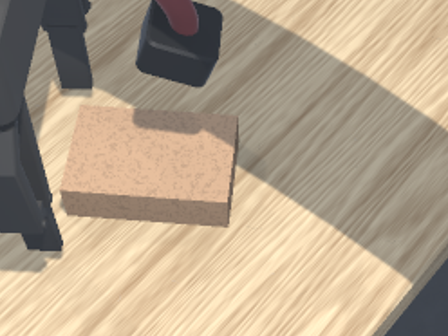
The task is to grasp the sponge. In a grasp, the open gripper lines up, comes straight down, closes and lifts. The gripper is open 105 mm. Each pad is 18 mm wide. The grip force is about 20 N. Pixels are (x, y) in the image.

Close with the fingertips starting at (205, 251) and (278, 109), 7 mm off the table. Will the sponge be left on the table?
Yes
